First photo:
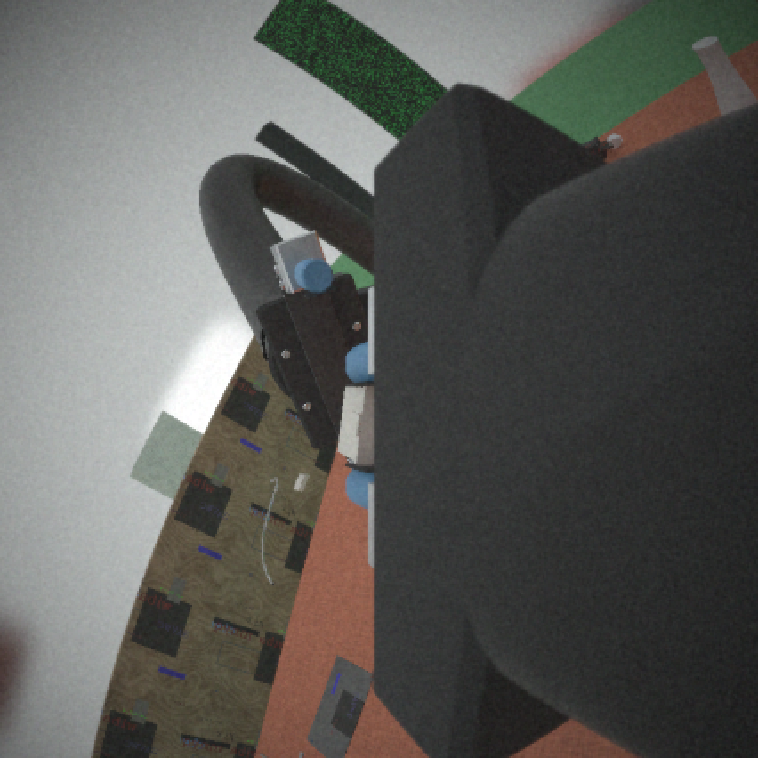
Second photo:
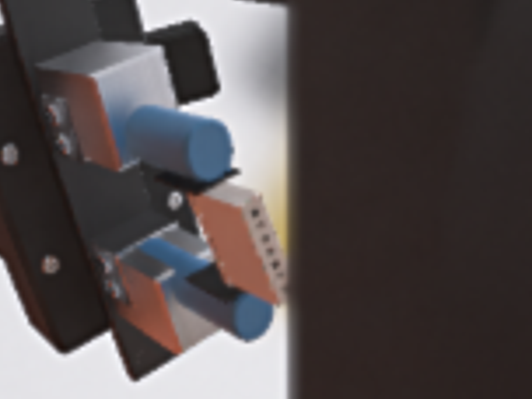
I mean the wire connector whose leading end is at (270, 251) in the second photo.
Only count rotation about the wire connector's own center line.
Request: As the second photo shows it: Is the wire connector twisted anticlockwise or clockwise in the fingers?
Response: anticlockwise

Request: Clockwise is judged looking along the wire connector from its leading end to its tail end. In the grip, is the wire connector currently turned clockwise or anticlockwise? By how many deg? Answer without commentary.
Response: anticlockwise, 6°

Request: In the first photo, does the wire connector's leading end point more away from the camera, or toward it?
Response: away
